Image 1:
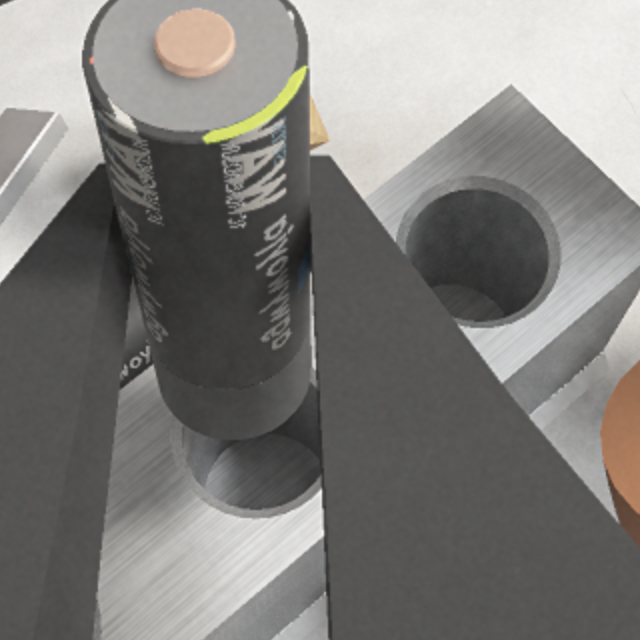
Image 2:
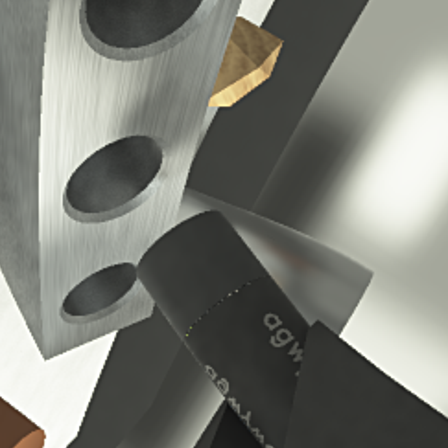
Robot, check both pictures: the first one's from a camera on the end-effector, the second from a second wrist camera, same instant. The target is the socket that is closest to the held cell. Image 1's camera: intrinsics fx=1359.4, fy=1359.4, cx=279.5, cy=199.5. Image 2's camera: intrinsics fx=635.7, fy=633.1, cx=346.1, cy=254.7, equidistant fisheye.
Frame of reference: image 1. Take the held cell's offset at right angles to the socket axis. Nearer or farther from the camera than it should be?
farther
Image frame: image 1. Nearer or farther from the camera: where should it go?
nearer
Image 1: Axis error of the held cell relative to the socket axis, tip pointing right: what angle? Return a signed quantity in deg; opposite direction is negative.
-2
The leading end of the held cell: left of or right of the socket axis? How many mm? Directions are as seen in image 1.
left, 1.5 mm
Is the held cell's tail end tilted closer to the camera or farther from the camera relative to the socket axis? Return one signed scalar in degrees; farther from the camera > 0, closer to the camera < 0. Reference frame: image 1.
7
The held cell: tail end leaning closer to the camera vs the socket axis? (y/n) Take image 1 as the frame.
no
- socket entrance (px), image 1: [256, 431]
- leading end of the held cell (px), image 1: [234, 368]
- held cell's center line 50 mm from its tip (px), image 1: [209, 166]
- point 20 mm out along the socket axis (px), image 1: [250, 392]
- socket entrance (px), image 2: [118, 181]
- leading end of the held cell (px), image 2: [179, 244]
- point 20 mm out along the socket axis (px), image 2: [164, 254]
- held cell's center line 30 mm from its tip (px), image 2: [271, 366]
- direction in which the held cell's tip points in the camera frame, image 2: [-0.62, -0.76, 0.17]
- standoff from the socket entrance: 18.8 mm
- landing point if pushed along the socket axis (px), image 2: [136, 177]
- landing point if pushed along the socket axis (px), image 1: [241, 406]
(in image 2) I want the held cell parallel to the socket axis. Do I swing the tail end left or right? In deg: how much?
left, 3 degrees
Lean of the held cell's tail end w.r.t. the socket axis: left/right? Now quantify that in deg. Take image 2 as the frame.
right, 3 degrees
